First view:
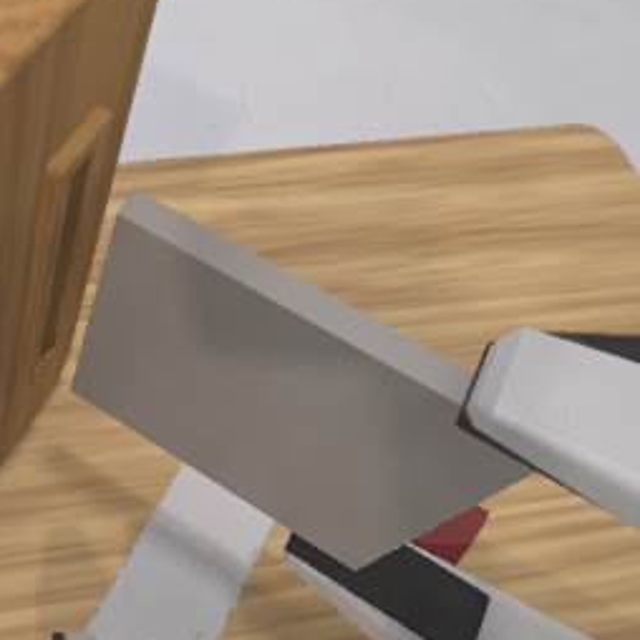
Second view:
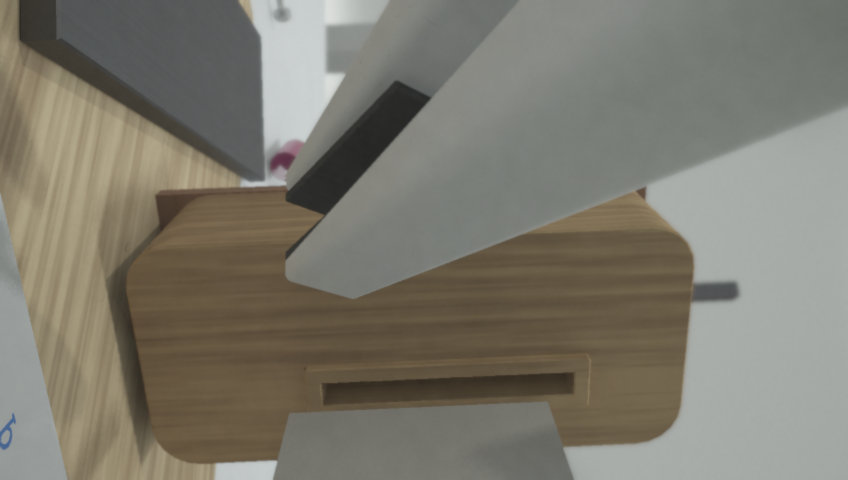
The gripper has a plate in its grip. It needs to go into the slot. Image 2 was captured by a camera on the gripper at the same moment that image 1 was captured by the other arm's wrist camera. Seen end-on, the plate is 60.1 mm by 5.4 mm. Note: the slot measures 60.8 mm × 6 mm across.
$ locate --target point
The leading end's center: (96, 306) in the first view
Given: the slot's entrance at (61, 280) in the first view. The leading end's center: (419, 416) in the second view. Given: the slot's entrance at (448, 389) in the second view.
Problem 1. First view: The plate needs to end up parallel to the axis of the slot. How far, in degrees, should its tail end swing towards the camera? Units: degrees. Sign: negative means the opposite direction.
0
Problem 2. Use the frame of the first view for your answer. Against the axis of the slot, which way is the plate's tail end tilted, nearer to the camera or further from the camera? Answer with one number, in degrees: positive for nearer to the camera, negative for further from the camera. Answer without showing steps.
0
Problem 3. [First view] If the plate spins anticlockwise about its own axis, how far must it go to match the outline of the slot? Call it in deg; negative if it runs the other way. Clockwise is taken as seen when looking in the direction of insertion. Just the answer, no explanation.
0
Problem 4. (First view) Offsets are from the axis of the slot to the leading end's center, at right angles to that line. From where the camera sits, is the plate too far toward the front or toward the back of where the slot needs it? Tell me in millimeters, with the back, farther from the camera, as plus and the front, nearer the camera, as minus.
+7.9 mm
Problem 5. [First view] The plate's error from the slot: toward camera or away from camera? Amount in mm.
Away from camera, 7.9 mm.
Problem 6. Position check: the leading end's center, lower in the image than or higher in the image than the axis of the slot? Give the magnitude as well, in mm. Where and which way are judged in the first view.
0.8 mm lower
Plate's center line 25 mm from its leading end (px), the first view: (226, 384)
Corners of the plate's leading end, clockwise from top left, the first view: (135, 188), (83, 370), (69, 390), (116, 213)
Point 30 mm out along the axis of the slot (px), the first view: (224, 376)
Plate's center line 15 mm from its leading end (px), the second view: (421, 456)
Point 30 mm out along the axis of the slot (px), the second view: (456, 468)
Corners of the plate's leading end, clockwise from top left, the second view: (289, 412), (547, 401), (546, 420), (291, 432)
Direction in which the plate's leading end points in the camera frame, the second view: [-0.03, -0.33, 0.94]
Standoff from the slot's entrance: 6.1 mm
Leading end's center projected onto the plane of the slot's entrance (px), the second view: (418, 402)
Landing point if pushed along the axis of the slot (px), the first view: (66, 289)
